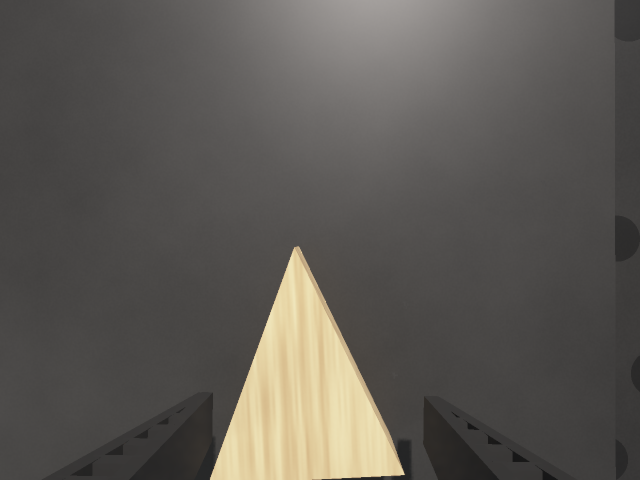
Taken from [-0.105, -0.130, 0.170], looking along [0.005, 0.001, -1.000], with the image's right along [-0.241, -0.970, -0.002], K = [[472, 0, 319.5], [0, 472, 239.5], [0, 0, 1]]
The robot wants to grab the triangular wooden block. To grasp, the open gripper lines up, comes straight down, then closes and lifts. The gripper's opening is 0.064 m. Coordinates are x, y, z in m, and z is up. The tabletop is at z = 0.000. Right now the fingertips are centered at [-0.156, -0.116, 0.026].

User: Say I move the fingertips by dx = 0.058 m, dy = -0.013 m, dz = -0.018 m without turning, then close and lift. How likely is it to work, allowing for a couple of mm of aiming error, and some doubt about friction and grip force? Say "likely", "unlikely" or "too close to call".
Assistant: too close to call

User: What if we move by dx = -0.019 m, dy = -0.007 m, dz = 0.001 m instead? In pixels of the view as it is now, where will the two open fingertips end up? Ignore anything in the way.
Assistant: [251, 471] and [462, 475]

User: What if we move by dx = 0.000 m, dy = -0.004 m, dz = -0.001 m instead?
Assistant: [225, 412] and [435, 416]
